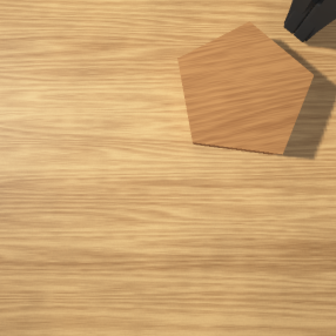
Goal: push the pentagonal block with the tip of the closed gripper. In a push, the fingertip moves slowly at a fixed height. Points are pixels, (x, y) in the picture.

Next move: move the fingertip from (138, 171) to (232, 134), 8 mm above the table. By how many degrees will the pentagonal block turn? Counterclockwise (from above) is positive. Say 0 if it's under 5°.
19
